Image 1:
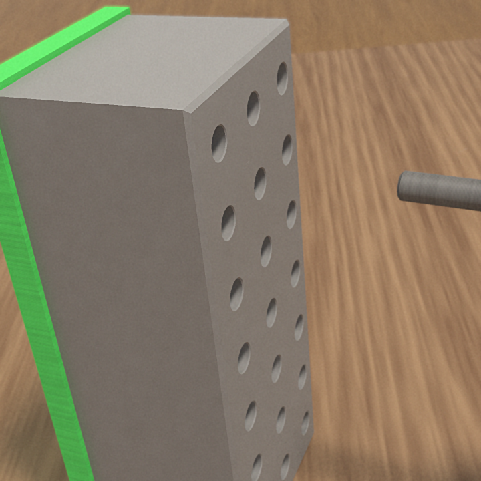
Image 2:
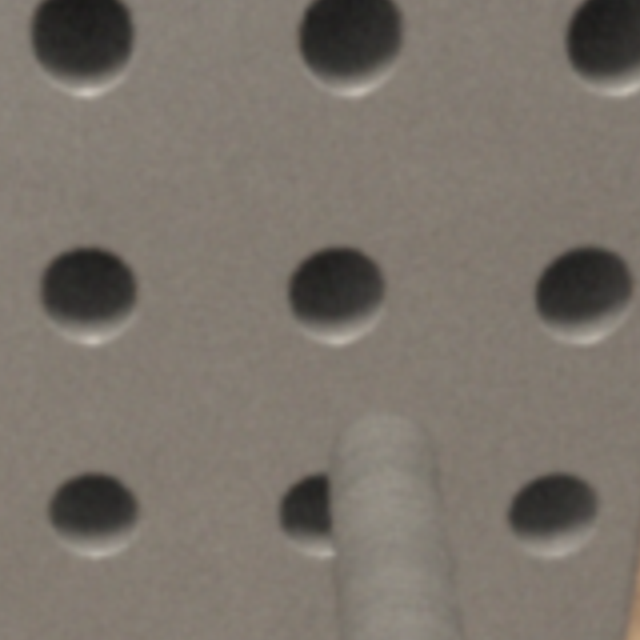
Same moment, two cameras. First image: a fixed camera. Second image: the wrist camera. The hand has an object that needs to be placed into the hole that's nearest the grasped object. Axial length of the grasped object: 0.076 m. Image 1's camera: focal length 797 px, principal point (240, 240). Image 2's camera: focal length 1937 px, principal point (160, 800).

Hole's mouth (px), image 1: (260, 183)
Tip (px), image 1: (400, 185)
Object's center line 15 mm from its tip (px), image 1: (457, 192)
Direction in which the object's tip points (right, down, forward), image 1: [-0.90, -0.15, 0.40]
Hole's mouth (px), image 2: (336, 295)
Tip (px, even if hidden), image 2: (381, 456)
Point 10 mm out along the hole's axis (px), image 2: (344, 339)
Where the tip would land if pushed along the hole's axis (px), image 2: (341, 255)
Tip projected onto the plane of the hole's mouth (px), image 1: (259, 171)

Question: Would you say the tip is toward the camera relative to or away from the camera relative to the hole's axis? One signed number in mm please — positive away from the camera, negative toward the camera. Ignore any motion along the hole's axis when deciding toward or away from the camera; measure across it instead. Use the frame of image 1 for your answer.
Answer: -1.6

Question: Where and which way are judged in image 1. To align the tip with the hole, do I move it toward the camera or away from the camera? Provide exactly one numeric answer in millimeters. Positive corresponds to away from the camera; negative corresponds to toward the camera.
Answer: 1.6

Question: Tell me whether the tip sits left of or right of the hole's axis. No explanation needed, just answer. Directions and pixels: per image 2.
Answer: Right

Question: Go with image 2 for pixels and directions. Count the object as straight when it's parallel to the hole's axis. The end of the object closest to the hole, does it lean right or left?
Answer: It leans right.
